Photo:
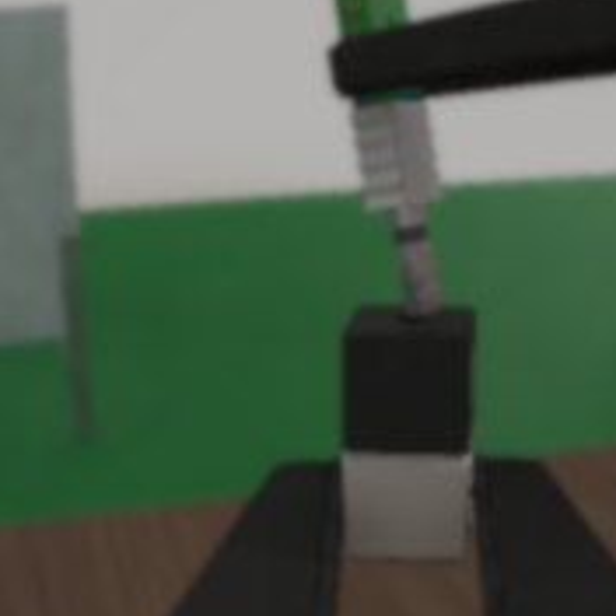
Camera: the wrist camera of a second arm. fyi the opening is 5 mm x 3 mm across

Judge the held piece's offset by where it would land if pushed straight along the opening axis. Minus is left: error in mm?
1.4 mm
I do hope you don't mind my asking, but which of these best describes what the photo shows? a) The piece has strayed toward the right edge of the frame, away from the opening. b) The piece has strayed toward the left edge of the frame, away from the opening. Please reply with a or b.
a
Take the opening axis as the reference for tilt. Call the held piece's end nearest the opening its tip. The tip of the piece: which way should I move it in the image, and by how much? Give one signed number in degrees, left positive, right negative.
10°
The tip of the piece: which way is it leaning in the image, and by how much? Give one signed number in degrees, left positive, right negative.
-10°
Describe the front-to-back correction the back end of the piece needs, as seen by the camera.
Leaning toward the camera
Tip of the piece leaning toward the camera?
Yes
